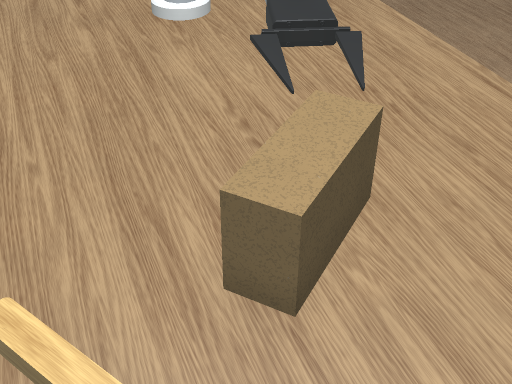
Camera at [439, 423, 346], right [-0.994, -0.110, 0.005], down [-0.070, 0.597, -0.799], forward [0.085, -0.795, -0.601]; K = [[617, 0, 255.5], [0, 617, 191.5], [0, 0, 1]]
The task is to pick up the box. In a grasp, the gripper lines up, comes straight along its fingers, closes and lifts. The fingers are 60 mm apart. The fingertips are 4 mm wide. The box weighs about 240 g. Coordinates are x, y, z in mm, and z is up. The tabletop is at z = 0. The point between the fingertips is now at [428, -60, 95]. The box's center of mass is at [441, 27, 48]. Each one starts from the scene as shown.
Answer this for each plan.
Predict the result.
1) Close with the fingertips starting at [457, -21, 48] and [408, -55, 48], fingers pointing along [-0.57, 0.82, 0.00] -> It slips out as the fingers close.
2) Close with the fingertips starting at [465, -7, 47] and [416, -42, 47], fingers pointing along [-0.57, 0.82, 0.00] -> A finger hits the box on the way in.
